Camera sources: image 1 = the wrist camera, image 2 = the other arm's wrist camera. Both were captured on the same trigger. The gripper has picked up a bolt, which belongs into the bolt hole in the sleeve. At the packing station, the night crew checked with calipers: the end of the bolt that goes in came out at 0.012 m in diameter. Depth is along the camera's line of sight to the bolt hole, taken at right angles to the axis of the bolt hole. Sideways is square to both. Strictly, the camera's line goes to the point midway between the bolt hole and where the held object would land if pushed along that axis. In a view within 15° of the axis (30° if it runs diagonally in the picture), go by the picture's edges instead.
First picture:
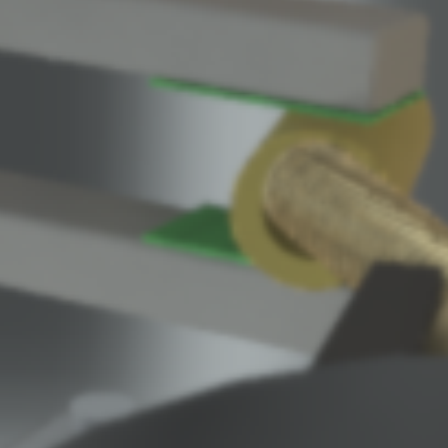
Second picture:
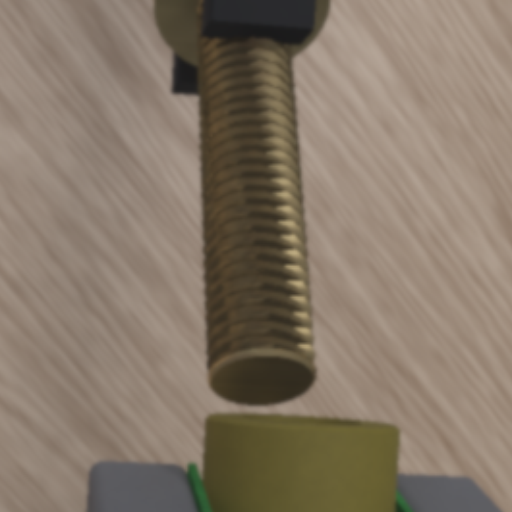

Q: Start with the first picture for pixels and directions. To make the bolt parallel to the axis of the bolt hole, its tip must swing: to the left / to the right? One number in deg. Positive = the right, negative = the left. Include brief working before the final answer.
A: Tip at (308, 185)
20 mm back along its center line: (375, 239)
If it were straight, that would be at (277, 237)
The difference has a component of 85.8 px to the right
At about 9.12 px/mm, that's 85.8 / 9.12 = 9.4 mm
Its tail end leans asin(9.4 / 20) = 28° that way, so its tip points to the left
Answer: +28
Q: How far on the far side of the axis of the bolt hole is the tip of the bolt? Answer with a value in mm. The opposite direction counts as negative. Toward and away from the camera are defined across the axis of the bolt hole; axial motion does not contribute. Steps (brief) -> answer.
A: The first picture: tip at (308, 185), bolt hole at (312, 212)
The second picture: tip at (261, 382), bolt hole at (302, 419)
Let g be the gap along the axis, d the offset away from the first picture's camera, and s the offset to the right in the first picture
s ≈ -2.0 mm
In the first picture it looks -2.6 mm out along the axis: 0.34 g + 0.94 d + 0.01 s = -2.6
In the second picture it looks 3.8 mm out along the axis: 1.0 g - 0.01 d + 0.05 s = 3.8
Solving: g = 3.9 mm, d = -4.1 mm
Answer: -4.1
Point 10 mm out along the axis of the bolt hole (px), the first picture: (297, 237)
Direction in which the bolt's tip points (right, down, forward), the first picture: [-0.46, -0.19, 0.87]
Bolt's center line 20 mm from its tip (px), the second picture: (253, 230)
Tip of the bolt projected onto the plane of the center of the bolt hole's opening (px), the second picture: (259, 417)
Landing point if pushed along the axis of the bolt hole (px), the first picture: (314, 176)
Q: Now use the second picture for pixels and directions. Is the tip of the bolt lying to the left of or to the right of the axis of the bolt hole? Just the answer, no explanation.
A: Left
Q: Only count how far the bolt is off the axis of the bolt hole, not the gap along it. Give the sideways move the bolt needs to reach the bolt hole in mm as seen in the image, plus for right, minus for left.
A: +4.5 mm
